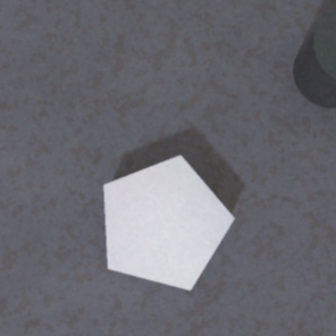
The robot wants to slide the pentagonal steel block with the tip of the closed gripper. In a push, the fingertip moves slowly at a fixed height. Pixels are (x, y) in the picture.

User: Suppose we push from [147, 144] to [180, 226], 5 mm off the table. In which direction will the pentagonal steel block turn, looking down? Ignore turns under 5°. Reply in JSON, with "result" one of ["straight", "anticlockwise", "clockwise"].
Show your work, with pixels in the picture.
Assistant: In the picture, it goes mostly down.
The center of mass is at [162, 225].
The push's line passes right of the center of mass.
Pushing down, right of the center of mass, turns it clockwise.
Answer: {"result": "clockwise"}
